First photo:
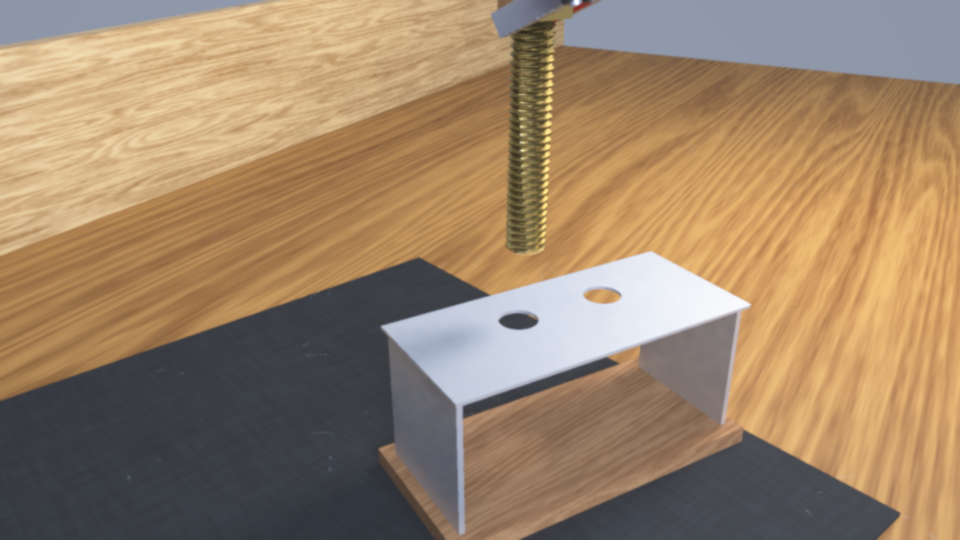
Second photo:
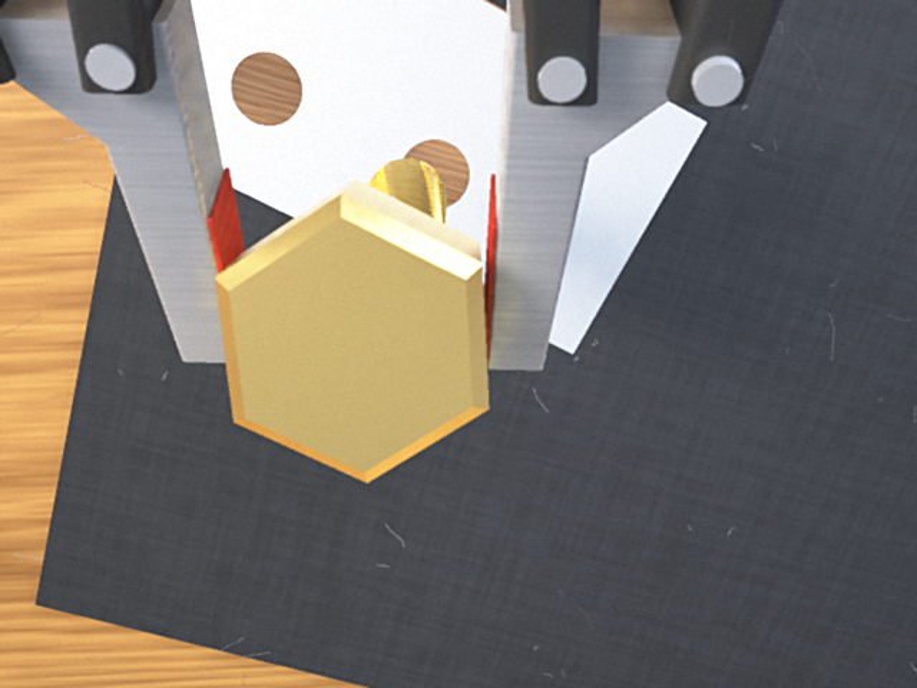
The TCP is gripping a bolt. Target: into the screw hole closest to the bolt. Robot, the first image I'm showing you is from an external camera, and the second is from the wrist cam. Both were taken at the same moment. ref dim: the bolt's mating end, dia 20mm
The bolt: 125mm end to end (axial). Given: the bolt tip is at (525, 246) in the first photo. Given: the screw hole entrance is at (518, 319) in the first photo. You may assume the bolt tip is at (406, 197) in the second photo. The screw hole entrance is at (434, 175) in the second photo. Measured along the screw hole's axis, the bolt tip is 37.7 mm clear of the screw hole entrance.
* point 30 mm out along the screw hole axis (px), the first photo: (519, 265)
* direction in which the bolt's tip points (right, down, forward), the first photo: [-0.01, 0.90, 0.44]
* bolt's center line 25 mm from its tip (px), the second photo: (401, 213)
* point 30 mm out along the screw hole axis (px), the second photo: (432, 191)
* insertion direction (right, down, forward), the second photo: [0.00, -0.31, 0.95]
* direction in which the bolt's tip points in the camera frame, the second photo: [0.00, -0.29, 0.96]
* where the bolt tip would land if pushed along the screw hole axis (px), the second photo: (413, 176)
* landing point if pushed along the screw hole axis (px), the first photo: (524, 314)
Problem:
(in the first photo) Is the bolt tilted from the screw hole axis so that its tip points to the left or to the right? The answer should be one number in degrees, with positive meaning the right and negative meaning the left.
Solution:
-1
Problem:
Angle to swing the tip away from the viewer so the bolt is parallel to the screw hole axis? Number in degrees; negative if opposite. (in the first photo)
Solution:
-1
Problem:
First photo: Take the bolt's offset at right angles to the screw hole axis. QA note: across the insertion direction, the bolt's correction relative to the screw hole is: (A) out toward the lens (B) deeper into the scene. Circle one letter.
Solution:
A
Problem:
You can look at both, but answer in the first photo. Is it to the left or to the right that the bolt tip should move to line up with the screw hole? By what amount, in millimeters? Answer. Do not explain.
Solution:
2.8 mm left
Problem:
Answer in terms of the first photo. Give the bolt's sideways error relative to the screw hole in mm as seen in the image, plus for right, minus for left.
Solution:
+2.8 mm
